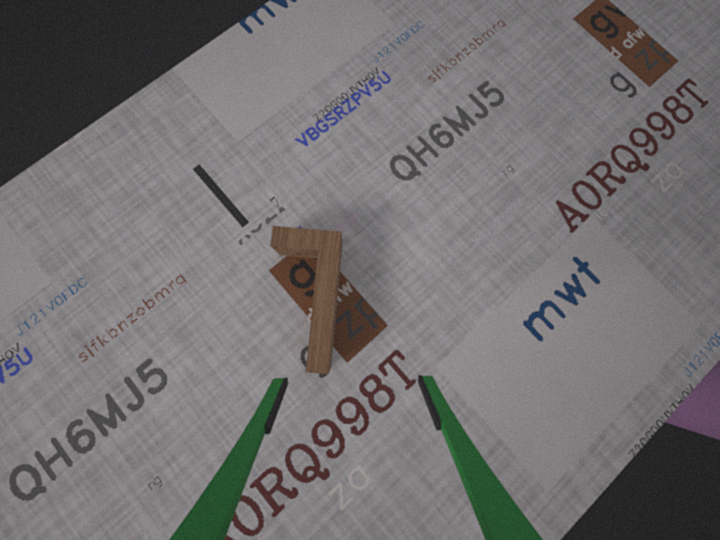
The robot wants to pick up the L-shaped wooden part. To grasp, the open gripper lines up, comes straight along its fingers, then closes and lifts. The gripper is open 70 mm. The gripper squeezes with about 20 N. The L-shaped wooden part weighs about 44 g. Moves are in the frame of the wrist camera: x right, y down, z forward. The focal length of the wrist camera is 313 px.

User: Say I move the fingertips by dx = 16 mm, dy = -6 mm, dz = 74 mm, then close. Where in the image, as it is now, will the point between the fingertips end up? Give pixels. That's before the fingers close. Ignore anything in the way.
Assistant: (375, 339)

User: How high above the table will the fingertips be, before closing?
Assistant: 14 mm

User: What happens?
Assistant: A finger hits the L-shaped wooden part on the way in.

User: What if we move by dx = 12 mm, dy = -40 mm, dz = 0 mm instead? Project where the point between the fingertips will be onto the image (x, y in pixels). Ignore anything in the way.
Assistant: (375, 304)

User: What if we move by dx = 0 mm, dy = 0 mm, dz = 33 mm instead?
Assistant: (354, 361)

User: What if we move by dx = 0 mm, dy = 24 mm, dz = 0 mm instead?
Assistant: (353, 423)
